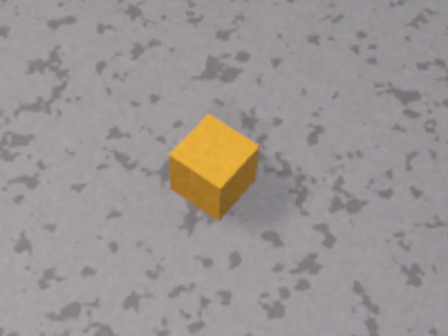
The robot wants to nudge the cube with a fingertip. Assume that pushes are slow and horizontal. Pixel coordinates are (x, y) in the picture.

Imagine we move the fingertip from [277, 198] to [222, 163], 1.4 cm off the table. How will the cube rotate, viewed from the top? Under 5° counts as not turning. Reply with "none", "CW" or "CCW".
CCW
